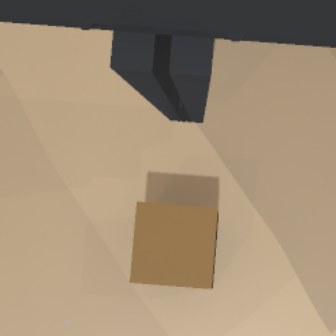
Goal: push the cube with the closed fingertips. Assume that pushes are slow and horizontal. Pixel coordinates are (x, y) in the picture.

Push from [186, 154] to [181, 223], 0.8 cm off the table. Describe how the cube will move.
It slides along with almost no turn.

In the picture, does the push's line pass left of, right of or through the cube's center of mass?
Through it

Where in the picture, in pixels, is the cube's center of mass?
[177, 247]

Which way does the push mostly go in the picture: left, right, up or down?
down
